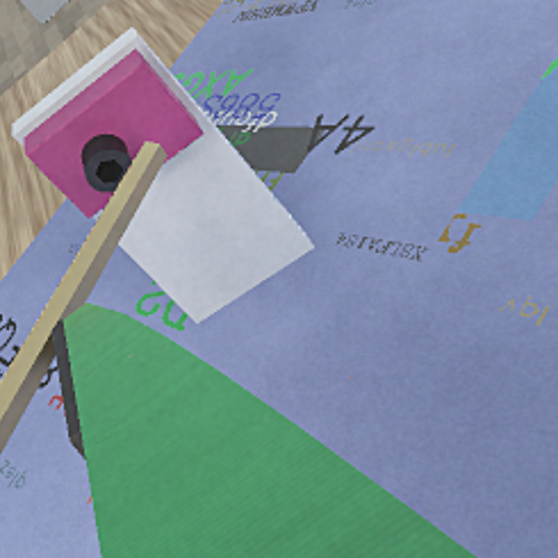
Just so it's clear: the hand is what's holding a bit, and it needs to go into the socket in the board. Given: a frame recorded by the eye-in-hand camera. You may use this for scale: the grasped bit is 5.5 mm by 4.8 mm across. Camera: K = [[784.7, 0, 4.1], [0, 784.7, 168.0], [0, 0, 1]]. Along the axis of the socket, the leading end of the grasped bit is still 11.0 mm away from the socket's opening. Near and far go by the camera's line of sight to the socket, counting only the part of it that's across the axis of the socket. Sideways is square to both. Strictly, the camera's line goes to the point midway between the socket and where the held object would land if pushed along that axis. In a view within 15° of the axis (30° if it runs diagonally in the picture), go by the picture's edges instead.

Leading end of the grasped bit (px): (153, 151)
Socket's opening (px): (109, 171)
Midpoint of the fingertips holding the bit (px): (4, 378)
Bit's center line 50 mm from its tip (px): (35, 355)
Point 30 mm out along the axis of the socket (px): (131, 253)
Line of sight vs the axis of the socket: 29°
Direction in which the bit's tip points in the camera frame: [0.47, -0.61, 0.64]
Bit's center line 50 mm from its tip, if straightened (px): (222, 321)
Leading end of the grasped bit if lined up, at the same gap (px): (116, 198)
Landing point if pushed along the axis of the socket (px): (144, 127)
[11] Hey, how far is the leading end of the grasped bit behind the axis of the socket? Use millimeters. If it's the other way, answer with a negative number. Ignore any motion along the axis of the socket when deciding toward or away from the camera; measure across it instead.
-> -7.1
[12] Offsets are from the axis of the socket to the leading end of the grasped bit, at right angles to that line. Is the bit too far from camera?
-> No
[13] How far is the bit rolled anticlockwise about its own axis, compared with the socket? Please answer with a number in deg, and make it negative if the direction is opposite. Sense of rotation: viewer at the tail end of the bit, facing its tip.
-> -5
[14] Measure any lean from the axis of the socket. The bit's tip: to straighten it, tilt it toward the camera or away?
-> Away, by 4°.
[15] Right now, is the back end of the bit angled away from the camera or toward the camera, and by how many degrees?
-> Away from the camera, 4 degrees
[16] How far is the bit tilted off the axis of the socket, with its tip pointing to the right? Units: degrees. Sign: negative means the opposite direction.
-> 32
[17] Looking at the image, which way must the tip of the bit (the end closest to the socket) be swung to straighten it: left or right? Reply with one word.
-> left
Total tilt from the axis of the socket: 32°
